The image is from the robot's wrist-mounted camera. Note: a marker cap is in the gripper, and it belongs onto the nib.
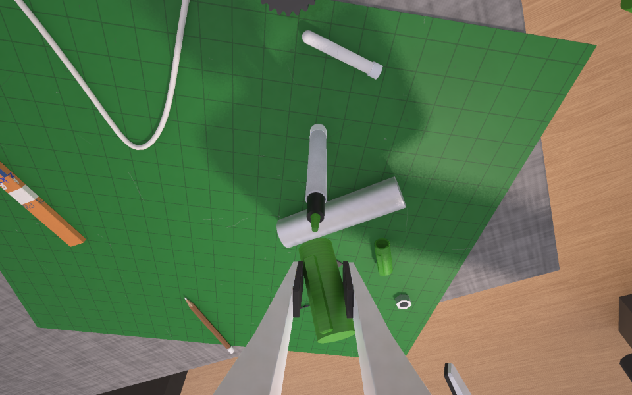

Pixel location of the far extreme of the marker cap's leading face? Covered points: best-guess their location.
(313, 253)

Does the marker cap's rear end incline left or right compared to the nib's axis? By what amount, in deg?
14° right

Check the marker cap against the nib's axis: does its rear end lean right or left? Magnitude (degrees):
14° right

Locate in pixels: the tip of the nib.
(314, 230)

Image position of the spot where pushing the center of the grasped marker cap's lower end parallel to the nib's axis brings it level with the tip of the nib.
(316, 215)

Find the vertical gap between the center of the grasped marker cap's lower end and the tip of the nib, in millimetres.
22

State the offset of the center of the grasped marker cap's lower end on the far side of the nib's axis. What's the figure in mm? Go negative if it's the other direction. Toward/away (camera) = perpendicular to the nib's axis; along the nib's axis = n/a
-10

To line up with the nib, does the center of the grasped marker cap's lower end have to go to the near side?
no

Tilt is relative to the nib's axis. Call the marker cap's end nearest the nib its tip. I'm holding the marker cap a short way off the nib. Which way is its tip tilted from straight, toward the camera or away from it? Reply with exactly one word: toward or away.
toward

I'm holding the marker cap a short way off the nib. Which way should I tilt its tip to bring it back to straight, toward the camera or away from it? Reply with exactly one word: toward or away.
away

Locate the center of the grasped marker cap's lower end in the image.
(315, 246)

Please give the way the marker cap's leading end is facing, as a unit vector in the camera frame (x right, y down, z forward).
[-0.21, -0.81, 0.55]

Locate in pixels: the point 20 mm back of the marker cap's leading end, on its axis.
(325, 288)
